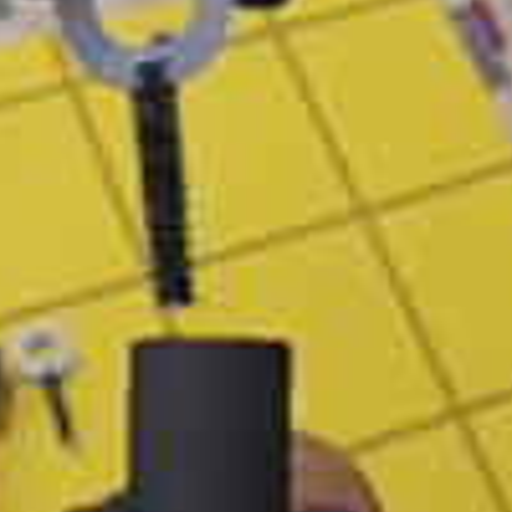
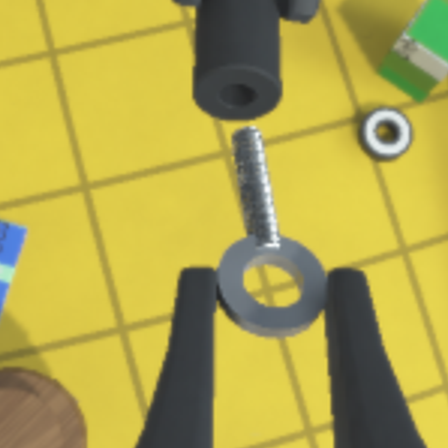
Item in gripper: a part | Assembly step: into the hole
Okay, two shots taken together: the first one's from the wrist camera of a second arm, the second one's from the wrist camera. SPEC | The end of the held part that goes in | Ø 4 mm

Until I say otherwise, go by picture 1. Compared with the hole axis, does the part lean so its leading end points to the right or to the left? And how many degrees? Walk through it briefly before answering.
Leading end at (176, 309)
20 mm back along its center line: (147, 32)
If it were straight, that would be at (179, 34)
The difference has a component of 32.3 px to the left
At about 13.8 px/mm, that's 32.3 / 13.8 = 2.3 mm
Its tail end leans asin(2.3 / 20) = 7° that way, so its leading end points to the right
Answer: Right, 7 degrees

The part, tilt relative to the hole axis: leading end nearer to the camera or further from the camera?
Further

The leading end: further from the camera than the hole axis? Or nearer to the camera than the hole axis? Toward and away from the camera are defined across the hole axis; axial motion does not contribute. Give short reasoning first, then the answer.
Picture 1: leading end at (176, 309), hole at (210, 339)
Picture 2: leading end at (246, 135), hole at (237, 96)
Let g be the gap along the axis, d the offset away from picture 1's camera, and s the offset to the right in picture 1
s ≈ -2.4 mm
In picture 1 it looks 2.1 mm out along the axis: 1.0 g - 0.05 d = 2.1
In picture 2 it looks 4.9 mm out along the axis: 0.78 g + 0.61 d - 0.16 s = 4.9
Solving: g = 2.3 mm, d = 4.4 mm
Answer: Further
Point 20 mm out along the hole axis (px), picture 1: (212, 53)
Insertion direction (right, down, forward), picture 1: [-0.02, 0.97, -0.24]
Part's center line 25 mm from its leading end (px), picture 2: (274, 306)
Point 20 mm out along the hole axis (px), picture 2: (236, 233)
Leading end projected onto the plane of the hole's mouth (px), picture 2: (246, 120)
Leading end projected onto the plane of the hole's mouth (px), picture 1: (176, 342)

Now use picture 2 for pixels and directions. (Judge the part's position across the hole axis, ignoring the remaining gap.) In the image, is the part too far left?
No

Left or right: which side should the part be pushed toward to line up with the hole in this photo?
left

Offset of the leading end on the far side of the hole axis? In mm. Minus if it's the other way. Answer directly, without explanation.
4.9

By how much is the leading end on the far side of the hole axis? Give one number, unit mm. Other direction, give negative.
4.9
